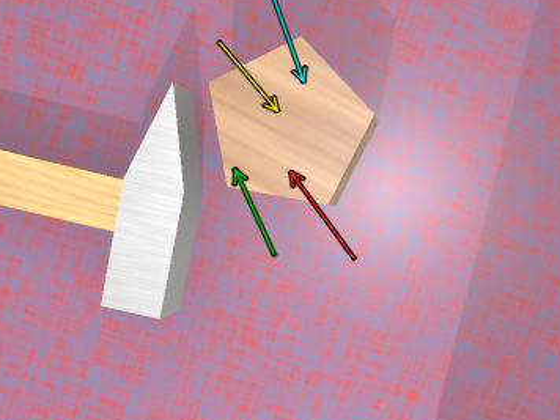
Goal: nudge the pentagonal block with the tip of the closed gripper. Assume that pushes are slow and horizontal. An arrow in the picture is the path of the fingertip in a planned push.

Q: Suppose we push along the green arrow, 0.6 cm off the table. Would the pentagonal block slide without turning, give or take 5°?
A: No.

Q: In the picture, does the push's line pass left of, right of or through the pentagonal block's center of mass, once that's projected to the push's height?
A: Left of it

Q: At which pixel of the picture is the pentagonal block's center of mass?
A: (294, 129)

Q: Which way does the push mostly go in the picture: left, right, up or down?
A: up

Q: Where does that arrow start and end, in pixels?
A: From (274, 254) to (235, 169)
